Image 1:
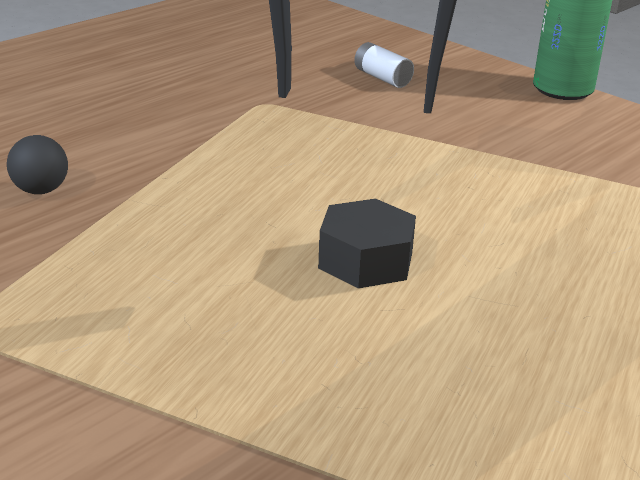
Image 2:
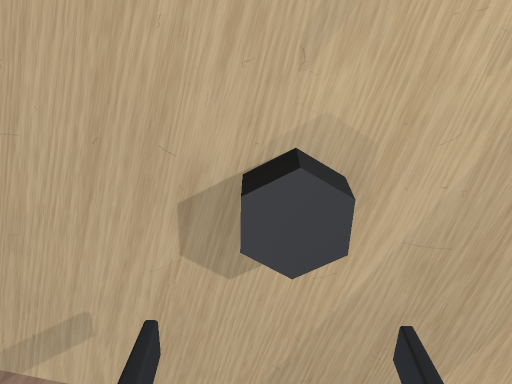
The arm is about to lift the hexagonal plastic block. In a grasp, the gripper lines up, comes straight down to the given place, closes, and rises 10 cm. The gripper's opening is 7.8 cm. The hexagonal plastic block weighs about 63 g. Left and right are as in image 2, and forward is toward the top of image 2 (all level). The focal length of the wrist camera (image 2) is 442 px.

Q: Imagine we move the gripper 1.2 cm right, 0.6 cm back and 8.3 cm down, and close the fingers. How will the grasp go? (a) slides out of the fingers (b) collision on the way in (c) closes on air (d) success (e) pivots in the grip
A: d

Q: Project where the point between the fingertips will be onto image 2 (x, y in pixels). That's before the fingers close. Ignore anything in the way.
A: (293, 229)

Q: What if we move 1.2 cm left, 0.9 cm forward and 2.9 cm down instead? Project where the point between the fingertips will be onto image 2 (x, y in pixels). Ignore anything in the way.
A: (242, 266)
